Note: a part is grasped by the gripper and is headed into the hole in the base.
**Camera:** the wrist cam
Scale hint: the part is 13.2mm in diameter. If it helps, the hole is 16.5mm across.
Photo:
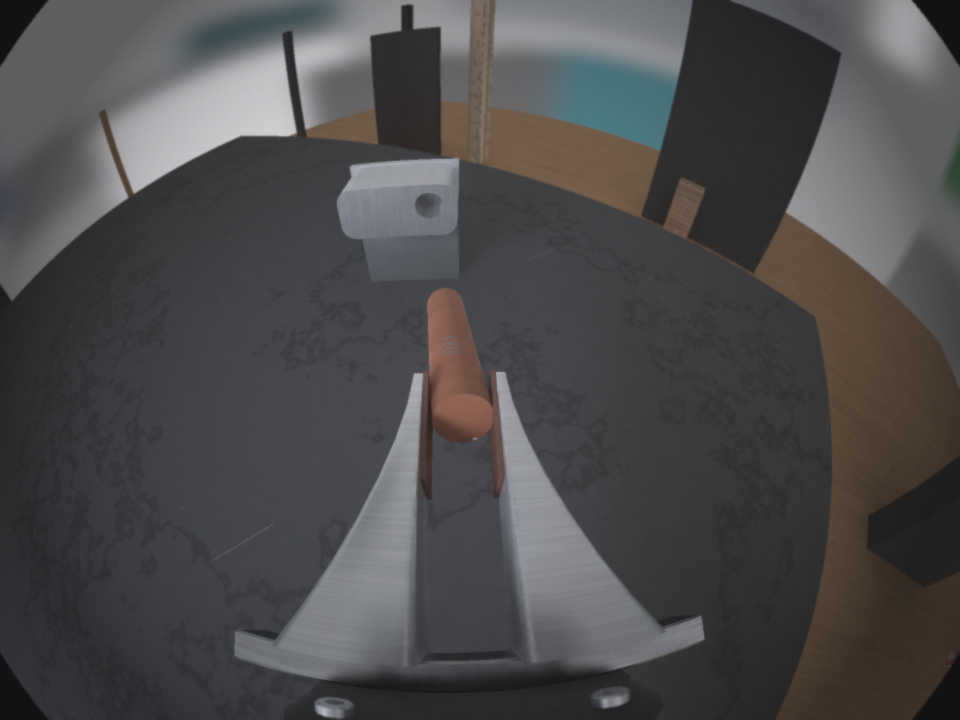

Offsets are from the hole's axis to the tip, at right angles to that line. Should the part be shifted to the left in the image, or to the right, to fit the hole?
It should be shifted to the left.
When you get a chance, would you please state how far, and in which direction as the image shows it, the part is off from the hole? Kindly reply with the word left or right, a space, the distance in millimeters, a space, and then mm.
right 11 mm
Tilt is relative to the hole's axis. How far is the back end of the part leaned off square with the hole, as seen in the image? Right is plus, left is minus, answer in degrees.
2°
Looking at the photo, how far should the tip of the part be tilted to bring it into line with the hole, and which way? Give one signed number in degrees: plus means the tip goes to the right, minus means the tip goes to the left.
2°
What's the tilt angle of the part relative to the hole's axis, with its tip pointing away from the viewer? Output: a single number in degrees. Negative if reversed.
+21
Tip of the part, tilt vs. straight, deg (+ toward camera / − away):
-21°
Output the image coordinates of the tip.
(445, 304)
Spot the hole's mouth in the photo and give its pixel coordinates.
(429, 205)
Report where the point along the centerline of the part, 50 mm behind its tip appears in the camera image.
(456, 375)
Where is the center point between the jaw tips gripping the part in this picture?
(459, 387)
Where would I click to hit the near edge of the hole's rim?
(430, 192)
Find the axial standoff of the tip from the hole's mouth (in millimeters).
87 mm
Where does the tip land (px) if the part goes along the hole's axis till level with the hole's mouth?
(449, 204)
